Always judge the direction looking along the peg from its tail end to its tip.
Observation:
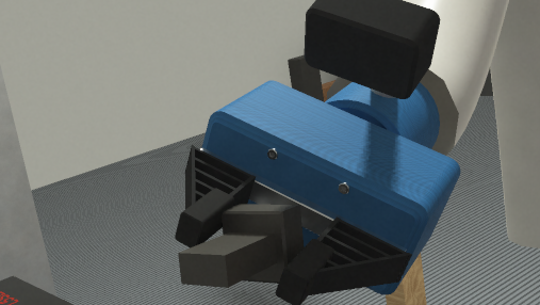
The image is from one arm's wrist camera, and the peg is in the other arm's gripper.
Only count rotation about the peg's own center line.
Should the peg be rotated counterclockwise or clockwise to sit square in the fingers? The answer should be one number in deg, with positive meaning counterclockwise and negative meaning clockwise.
28

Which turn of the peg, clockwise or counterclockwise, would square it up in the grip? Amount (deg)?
counterclockwise, 28°
